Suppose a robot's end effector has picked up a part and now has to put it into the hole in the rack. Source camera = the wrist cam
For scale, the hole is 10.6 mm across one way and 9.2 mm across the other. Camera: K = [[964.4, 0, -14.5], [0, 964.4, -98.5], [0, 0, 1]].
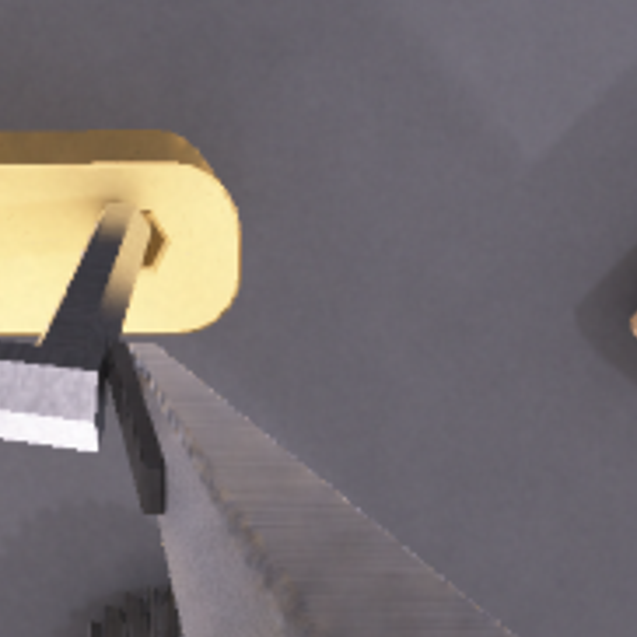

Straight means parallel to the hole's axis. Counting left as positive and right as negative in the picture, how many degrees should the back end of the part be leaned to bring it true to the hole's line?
-10°
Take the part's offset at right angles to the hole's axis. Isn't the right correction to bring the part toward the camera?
No
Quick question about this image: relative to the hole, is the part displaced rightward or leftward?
It's displaced leftward.
